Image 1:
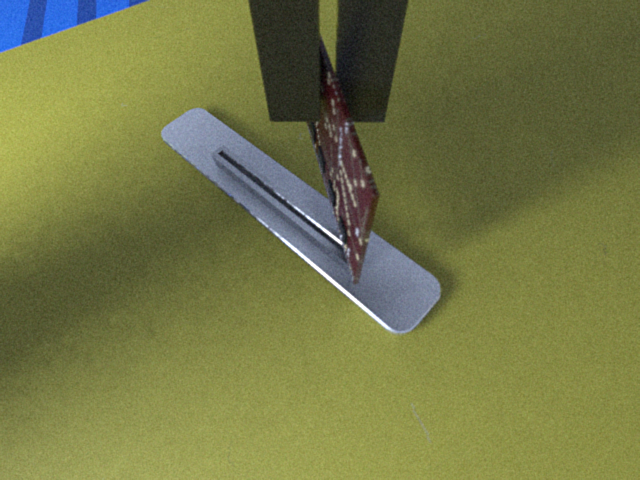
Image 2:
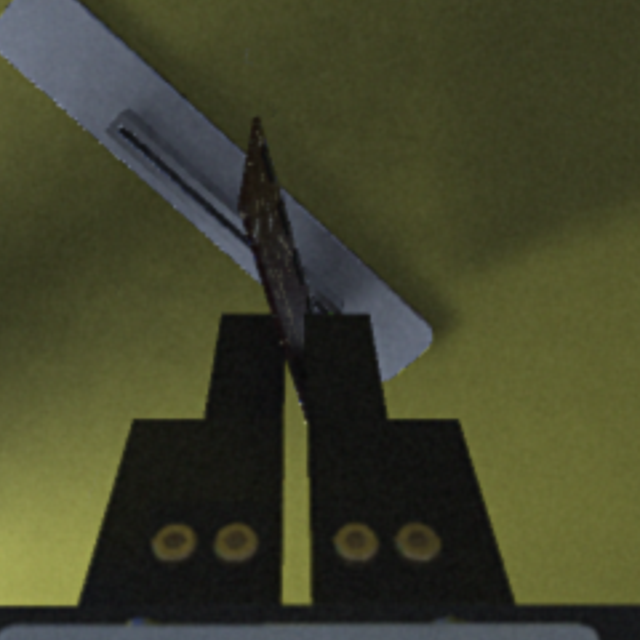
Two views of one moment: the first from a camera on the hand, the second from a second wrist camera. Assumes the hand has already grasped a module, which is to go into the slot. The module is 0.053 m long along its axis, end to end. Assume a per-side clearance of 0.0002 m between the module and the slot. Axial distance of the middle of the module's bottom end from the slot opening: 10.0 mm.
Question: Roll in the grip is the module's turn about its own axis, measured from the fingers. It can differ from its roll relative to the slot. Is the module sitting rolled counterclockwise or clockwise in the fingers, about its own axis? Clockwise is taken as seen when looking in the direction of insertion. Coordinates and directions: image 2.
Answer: counterclockwise
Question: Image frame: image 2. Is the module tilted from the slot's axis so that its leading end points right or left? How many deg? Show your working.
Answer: Leading end at [296, 252]
50 mm back along its center line: [296, 371]
If it were straight, that would be at [274, 355]
The difference has a component of 27.1 px right
At about 5.03 px/mm, that's 27.1 / 5.03 = 5.4 mm
Its rear end leans asin(5.4 / 50) = 6° that way, so its leading end points left
Answer: 6° left
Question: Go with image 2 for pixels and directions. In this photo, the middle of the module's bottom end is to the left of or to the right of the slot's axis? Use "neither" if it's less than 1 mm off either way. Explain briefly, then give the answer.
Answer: Leading end at [296, 252], slot at [227, 224]
Gap along the axis ≈ 10.0 mm
Pushed straight in, it lands at [299, 238]
Its miss has a component of 72.6 px right
Scale that way ≈ 3.6 px/mm
Offset = 72.6 / 3.6 = 20.2 mm
Answer: right
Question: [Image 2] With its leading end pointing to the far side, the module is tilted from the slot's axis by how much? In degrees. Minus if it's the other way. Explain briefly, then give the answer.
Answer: Leading end at [296, 252]
50 mm back along its center line: [296, 371]
If it were straight, that would be at [274, 355]
The difference has a component of 9.6 px to the far side
At about 4.37 px/mm, that's 9.6 / 4.37 = 2.2 mm
Its rear end leans asin(2.2 / 50) = 3° that way, so its leading end points to the near side
Answer: -3
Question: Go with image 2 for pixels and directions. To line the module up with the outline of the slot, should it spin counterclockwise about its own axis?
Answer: yes
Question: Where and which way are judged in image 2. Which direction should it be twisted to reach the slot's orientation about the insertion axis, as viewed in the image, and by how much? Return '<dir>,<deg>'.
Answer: counterclockwise,32
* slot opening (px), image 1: [279, 198]
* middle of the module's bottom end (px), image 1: [327, 187]
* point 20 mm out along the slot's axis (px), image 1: [268, 164]
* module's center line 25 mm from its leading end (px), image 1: [327, 141]
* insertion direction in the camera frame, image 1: [0.09, 0.51, 0.86]
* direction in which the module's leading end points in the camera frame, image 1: [0.00, 0.44, 0.90]
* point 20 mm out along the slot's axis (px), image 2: [213, 253]
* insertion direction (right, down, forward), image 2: [0.09, -0.32, 0.94]
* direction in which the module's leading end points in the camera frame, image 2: [0.00, -0.39, 0.92]
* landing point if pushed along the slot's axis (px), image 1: [329, 203]
